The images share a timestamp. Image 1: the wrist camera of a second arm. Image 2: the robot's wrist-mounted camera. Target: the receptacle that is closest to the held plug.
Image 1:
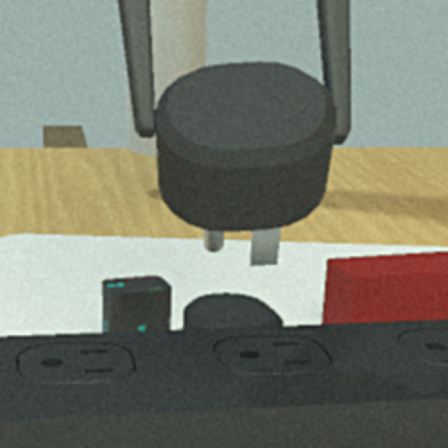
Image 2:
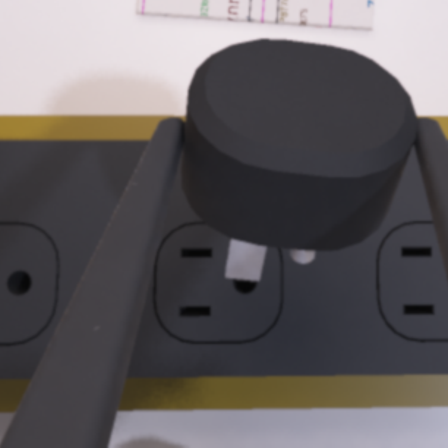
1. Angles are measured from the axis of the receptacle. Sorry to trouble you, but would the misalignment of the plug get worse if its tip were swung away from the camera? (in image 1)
Yes
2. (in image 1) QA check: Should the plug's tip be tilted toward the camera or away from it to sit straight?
The tip should be tilted 34° toward the camera.
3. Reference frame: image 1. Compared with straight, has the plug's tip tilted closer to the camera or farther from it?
Farther from the camera.
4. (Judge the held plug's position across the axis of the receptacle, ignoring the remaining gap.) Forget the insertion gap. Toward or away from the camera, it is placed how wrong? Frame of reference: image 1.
Too much toward the camera
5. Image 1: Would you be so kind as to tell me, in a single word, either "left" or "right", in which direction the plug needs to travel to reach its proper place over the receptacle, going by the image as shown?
right
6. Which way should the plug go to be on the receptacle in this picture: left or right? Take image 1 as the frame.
right
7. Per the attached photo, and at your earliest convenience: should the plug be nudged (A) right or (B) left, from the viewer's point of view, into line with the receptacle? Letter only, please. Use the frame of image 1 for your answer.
A
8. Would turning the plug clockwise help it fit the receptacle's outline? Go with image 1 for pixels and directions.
No.
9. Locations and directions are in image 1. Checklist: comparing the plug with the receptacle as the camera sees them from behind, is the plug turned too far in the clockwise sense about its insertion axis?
Yes
